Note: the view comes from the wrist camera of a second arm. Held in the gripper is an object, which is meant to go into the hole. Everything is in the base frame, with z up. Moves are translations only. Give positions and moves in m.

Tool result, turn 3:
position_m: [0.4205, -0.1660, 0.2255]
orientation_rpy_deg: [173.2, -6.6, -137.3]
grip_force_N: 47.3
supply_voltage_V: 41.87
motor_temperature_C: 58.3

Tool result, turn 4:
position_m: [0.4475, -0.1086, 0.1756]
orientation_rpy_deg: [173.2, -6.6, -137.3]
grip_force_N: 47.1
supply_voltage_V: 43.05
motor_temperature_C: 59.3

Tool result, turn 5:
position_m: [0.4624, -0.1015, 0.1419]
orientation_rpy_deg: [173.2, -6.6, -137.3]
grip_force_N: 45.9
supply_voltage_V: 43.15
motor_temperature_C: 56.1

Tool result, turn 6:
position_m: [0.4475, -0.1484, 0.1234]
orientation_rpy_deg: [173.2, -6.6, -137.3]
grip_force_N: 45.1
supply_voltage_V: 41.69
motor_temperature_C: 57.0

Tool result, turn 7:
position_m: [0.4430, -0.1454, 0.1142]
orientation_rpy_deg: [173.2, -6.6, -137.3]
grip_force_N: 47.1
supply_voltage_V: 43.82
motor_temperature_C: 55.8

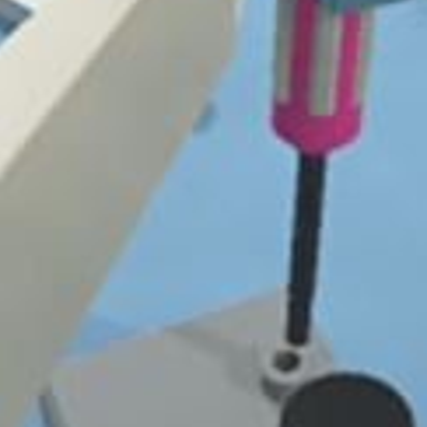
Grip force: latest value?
47.1 N

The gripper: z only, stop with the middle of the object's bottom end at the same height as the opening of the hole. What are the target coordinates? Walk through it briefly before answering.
Now at [0.4430, -0.1454, 0.1142]
Move by [0.0000, 0.0000, -0.0048]
x: 0.4430 + 0.0000 = 0.4430
y: -0.1454 + 0.0000 = -0.1454
z: 0.1142 - 0.0048 = 0.1094
Final answer: [0.4430, -0.1454, 0.1094]

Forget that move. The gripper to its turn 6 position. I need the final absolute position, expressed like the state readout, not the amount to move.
[0.4475, -0.1484, 0.1234]
